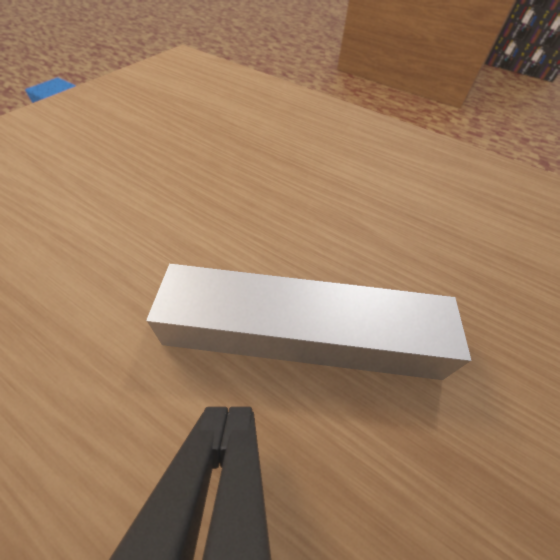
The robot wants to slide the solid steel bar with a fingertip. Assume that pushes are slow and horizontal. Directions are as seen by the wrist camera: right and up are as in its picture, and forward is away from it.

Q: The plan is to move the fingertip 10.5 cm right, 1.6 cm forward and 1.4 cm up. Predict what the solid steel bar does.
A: It slides along with almost no turn.
